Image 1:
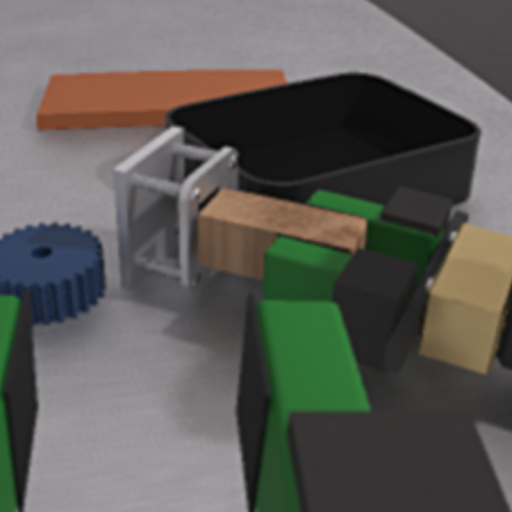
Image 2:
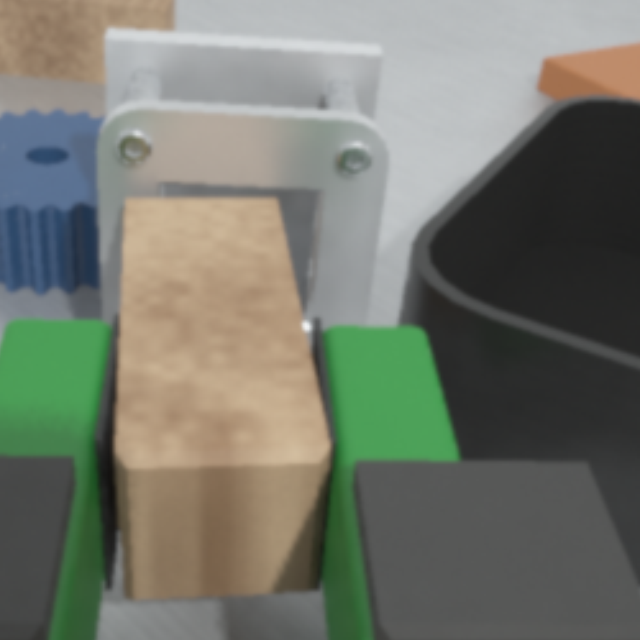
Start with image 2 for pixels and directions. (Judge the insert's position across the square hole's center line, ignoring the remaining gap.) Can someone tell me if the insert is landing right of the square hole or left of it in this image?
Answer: It's landing left of it.

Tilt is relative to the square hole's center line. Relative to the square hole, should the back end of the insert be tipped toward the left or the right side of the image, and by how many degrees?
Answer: Toward the left side, 4 degrees
